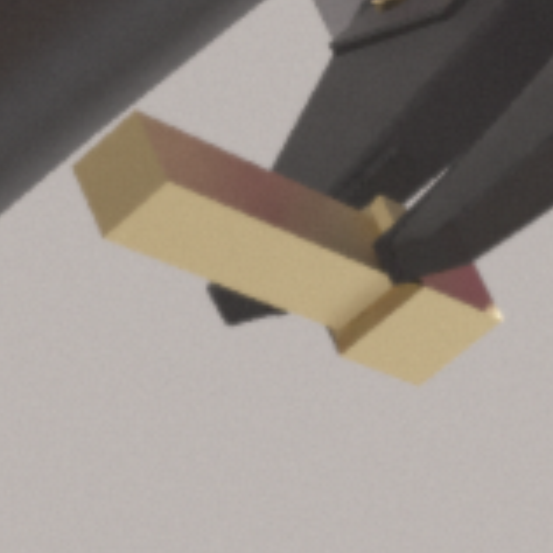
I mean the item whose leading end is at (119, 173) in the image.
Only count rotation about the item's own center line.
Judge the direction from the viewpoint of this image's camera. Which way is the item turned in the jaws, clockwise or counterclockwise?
Counterclockwise
